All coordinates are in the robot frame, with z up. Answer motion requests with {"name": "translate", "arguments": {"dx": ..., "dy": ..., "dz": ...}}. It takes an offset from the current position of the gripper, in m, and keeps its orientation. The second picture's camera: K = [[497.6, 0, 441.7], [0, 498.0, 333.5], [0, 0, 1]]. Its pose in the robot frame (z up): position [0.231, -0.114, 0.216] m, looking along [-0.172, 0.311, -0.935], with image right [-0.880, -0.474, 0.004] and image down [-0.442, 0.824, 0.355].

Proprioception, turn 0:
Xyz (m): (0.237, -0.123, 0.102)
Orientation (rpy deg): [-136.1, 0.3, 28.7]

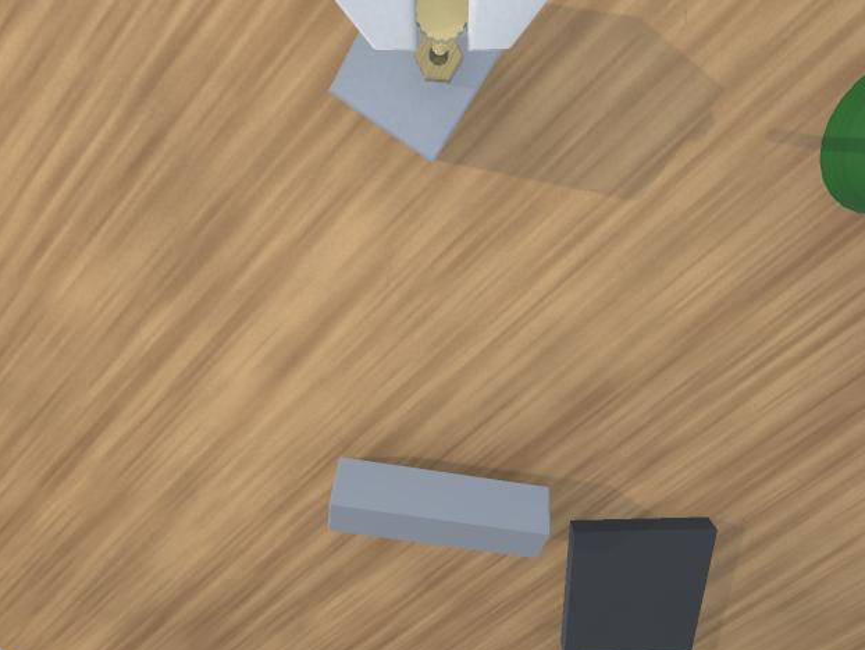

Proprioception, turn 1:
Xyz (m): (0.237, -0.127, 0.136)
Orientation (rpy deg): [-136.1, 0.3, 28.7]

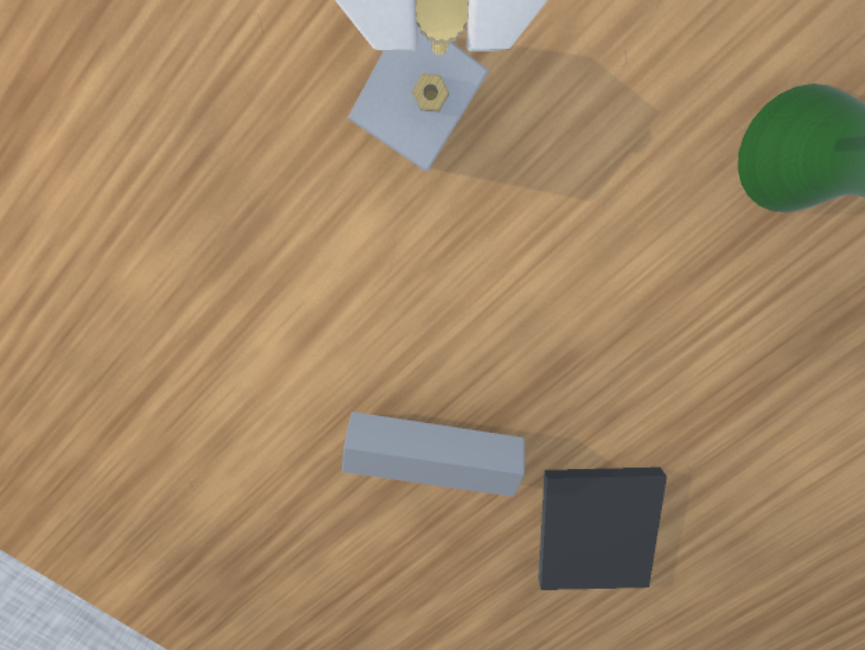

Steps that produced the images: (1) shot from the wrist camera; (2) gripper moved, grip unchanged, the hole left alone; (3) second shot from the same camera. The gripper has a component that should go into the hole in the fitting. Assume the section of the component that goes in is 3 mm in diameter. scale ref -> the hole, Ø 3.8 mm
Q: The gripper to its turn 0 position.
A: {"name": "translate", "arguments": {"dx": 0.000, "dy": 0.004, "dz": -0.034}}
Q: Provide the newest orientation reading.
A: [-136.1, 0.3, 28.7]
